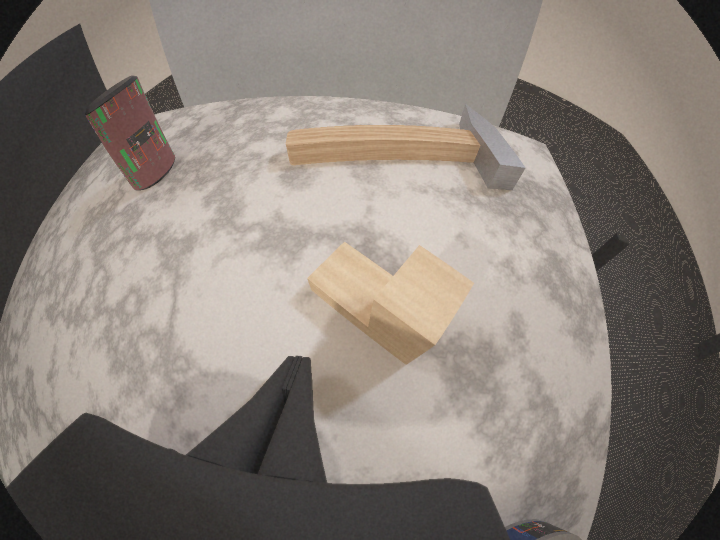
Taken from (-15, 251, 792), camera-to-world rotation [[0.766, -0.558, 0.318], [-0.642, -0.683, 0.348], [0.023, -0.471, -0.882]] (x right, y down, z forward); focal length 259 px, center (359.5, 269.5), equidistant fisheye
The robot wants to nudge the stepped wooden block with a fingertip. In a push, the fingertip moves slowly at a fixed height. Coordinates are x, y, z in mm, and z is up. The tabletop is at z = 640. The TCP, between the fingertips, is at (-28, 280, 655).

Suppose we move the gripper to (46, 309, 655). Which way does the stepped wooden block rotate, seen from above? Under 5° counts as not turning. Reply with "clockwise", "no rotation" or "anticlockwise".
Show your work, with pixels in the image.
The push goes from (300, 368) to (370, 254).
In the image, it goes mostly up.
The center of mass is at (392, 304). Projected to the push's height, it's at (390, 309).
The push's line passes left of the center of mass.
Pushing up, left of the center of mass, turns it clockwise.
Answer: clockwise
